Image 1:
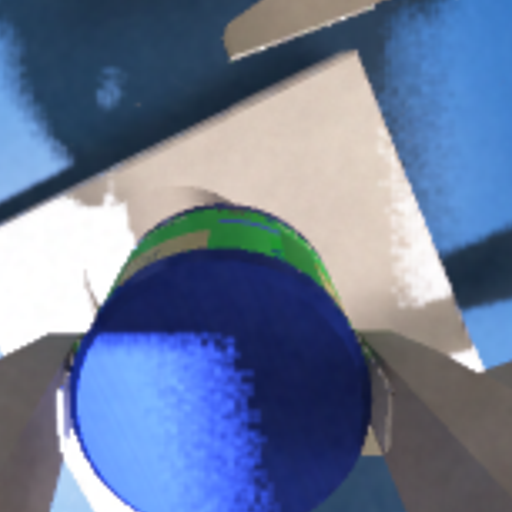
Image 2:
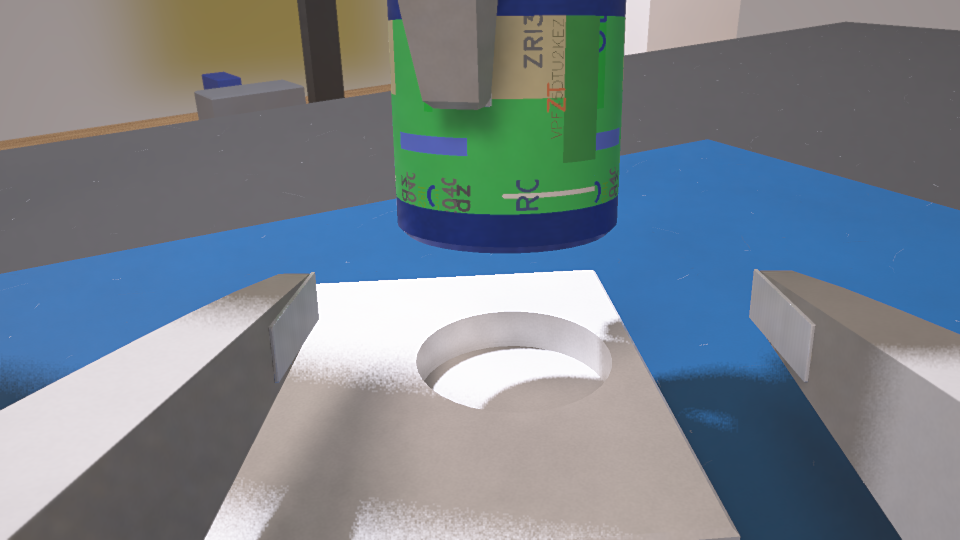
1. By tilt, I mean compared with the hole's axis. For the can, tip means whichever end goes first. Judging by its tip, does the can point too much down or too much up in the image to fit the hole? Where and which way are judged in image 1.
up
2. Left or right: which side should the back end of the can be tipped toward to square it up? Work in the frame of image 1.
Right
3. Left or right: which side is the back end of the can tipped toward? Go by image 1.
Left
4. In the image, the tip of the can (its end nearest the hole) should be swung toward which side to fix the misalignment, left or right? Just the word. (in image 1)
left
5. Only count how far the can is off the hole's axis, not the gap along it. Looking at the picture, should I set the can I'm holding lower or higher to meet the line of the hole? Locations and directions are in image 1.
lower
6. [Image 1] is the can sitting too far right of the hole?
yes
